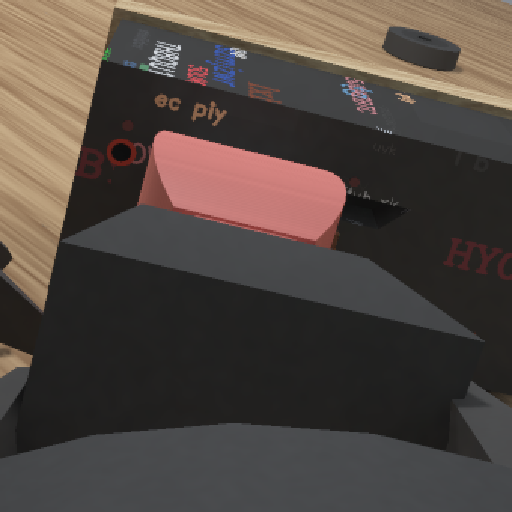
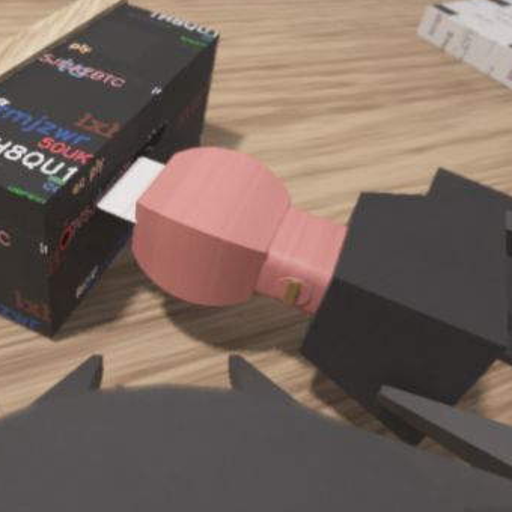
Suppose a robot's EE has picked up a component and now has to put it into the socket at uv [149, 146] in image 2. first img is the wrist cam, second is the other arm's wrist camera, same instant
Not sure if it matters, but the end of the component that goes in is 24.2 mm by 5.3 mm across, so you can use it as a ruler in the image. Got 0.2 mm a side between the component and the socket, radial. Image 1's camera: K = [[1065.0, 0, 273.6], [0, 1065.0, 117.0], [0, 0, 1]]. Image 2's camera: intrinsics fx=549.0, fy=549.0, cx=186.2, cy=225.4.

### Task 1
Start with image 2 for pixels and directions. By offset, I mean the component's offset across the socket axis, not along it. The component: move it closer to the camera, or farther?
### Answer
Farther
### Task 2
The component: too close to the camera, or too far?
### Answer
Too close
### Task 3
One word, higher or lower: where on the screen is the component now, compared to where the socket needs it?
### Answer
lower
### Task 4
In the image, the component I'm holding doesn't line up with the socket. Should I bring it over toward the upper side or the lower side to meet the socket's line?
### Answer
upper
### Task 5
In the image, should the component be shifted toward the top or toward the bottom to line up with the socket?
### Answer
Toward the top
